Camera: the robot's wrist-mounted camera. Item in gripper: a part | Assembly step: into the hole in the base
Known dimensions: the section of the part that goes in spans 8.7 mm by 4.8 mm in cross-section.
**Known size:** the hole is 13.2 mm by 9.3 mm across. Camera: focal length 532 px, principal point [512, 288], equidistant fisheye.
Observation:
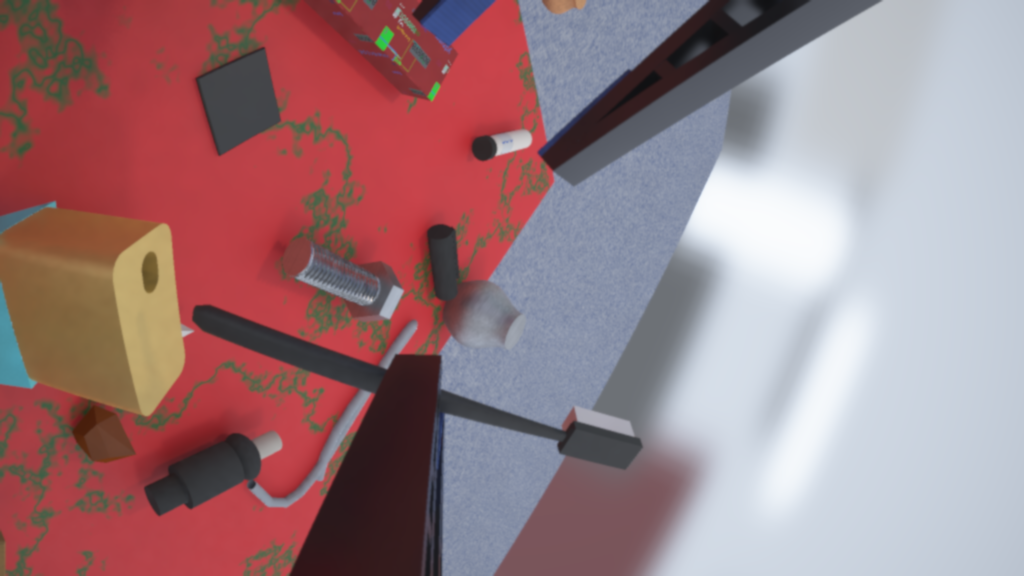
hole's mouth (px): [150, 272]
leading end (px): [194, 313]
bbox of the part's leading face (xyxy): [191, 305, 196, 321]
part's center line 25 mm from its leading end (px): [273, 343]
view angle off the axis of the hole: 58 degrees
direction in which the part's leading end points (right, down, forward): [-0.92, -0.33, -0.22]
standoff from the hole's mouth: 20.8 mm
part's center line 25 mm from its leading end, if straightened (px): [273, 328]
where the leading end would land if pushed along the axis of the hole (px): [136, 301]
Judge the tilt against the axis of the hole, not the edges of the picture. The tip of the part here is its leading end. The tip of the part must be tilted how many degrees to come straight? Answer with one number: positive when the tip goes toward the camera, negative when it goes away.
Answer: -7°
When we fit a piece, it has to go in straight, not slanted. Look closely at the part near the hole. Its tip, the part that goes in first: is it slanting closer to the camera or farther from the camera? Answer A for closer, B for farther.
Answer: A
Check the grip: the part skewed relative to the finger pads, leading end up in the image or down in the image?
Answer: up
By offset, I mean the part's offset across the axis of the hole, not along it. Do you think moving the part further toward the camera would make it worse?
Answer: Yes
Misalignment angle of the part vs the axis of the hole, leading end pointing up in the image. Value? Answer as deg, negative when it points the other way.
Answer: 10
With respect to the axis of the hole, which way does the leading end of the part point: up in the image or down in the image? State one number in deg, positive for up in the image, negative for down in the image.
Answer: 10
